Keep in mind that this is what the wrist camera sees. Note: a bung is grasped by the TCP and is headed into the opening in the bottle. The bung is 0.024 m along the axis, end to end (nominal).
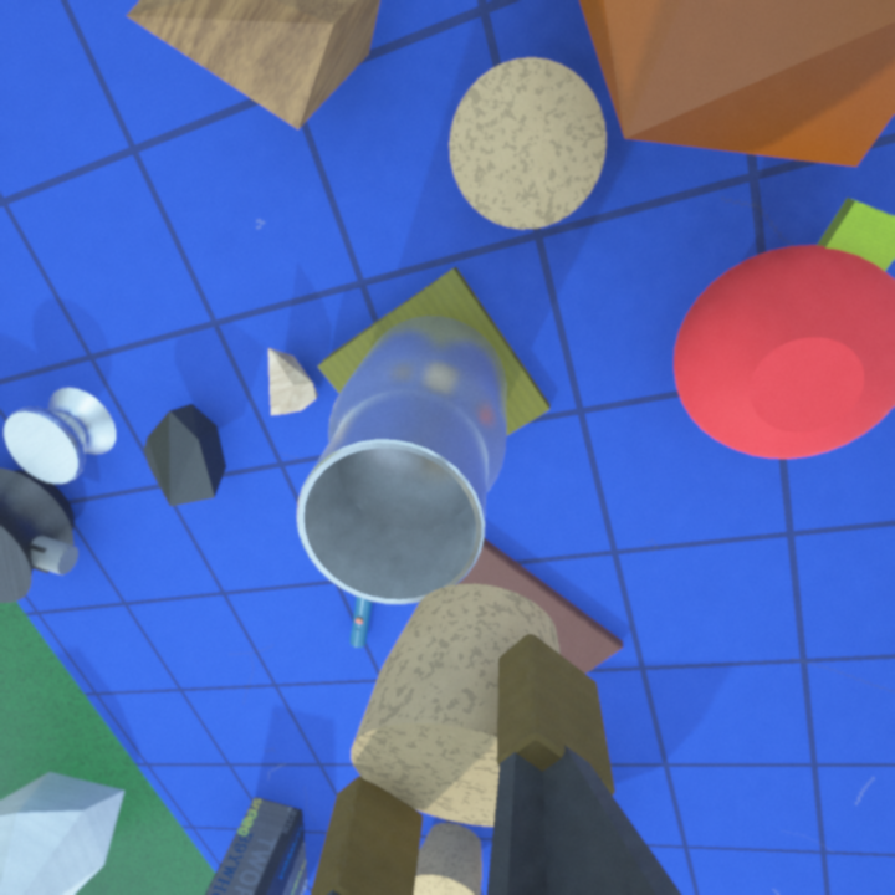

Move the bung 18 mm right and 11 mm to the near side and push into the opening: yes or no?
No. That move goes the wrong way. Swing the bung's tail end 4° right and 18° to the near side, pivoting on its leading end. Shift the bung 18 mm left and 11 mm to the near side. Then push it straight in.
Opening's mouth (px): (389, 527)
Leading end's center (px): (484, 628)
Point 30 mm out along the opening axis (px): (351, 647)
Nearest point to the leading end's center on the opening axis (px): (381, 553)
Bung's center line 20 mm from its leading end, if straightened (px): (480, 723)
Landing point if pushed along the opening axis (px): (486, 598)
